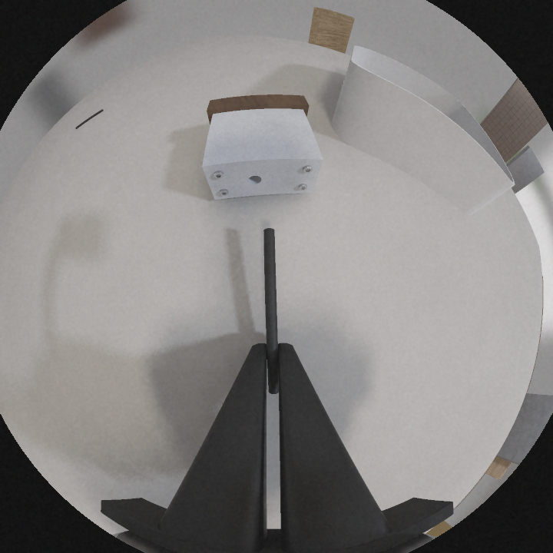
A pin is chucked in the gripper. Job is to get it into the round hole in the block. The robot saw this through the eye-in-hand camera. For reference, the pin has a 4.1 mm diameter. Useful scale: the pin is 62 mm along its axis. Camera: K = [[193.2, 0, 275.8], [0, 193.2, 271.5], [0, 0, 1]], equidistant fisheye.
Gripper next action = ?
Tilt the pin's rear end 4 degrees right and 7 degrees toward the camera, pivoting on its tip. Move the pin 3.9 mm left and 1.9 mm toward the camera. Then slide it straight in.

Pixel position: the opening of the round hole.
(254, 180)

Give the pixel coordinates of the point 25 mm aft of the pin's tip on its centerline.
(270, 297)

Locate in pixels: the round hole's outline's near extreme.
(254, 175)

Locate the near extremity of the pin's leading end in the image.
(269, 227)

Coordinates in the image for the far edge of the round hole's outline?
(255, 184)

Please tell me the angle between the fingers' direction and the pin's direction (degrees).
45

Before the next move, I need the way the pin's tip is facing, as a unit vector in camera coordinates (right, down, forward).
[-0.03, -0.99, 0.12]

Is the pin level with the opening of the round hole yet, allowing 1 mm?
no

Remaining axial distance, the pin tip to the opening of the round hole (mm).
23.5 mm

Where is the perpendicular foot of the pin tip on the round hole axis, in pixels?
(258, 228)

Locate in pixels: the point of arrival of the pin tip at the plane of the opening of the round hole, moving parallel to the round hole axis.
(264, 181)
